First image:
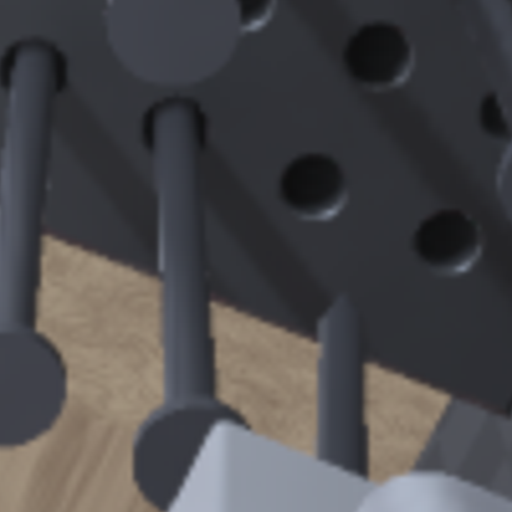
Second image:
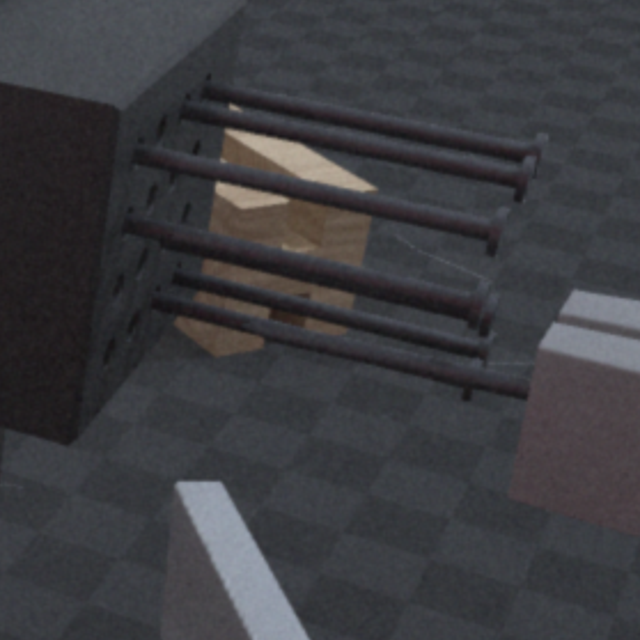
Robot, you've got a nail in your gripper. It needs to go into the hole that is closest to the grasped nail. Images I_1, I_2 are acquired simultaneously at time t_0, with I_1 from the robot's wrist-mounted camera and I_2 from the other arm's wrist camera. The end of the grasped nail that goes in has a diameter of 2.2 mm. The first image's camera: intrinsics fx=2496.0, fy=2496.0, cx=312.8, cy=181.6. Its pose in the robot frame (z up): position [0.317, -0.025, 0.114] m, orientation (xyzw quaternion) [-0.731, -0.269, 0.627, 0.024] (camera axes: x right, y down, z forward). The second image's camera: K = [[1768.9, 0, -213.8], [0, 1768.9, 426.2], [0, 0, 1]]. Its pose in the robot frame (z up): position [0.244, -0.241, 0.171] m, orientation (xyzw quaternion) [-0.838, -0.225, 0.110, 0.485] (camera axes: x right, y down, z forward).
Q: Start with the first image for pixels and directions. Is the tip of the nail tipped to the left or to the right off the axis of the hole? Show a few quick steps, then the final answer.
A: Tip at (343, 296)
10 mm back along its center line: (342, 395)
If it were straight, that would be at (361, 387)
The difference has a component of 20.7 px to the left
At about 22.26 px/mm, that's 20.7 / 22.26 = 0.9 mm
Its tail end leans asin(0.9 / 10) = 5° that way, so its tip points to the right
Final answer: right
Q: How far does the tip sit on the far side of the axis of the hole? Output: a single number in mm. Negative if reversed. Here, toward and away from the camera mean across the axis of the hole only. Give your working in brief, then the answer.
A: The first image: tip at (343, 296), hole at (313, 187)
The second image: tip at (241, 324), hole at (118, 289)
Let g be the gap along the axis, d the offset away from the first image's camera, and s the offset to the right in the first image
s ≈ 0.4 mm
In the first image it looks 5.5 mm out along the axis: 0.37 g + 0.93 d = 5.5
In the second image it looks 13.8 mm out along the axis: 0.97 g - 0.12 d + 0.22 s = 13.8
Solving: g = 14.2 mm, d = 0.3 mm
Final answer: 0.3
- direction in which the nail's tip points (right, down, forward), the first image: [0.02, -0.40, 0.92]
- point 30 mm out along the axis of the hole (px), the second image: (389, 357)
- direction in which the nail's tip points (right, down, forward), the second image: [-0.84, -0.25, 0.49]
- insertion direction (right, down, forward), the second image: [-0.87, -0.27, 0.40]
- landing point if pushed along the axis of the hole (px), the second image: (117, 293)
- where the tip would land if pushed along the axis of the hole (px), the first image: (322, 190)
